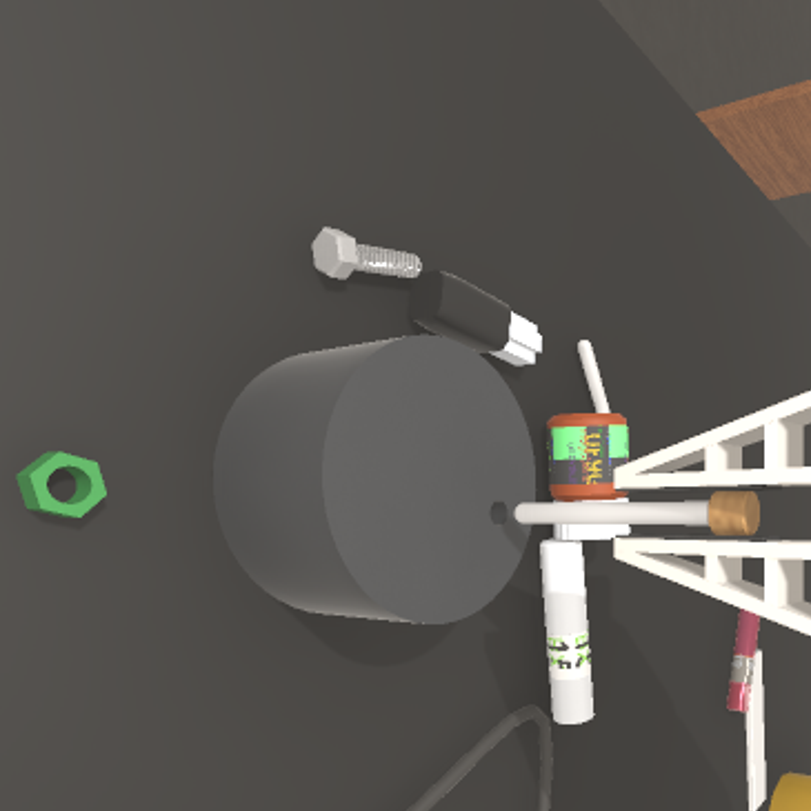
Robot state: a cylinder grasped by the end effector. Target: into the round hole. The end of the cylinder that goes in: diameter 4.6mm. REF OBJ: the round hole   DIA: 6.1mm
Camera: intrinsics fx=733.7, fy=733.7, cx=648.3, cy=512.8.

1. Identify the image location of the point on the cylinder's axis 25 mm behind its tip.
(610, 513)
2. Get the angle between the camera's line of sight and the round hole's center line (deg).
49
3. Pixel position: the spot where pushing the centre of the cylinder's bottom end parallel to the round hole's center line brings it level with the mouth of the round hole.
(498, 513)
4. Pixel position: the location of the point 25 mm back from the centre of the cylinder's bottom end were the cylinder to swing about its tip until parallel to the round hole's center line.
(610, 513)
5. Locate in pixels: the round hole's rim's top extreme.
(498, 500)
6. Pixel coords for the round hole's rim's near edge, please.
(490, 513)
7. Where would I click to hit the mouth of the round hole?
(498, 513)
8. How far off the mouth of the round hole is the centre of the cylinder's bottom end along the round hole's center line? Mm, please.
6 mm
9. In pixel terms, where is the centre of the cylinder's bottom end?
(517, 513)
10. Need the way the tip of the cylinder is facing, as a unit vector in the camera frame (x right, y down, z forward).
[-0.87, 0.00, 0.49]
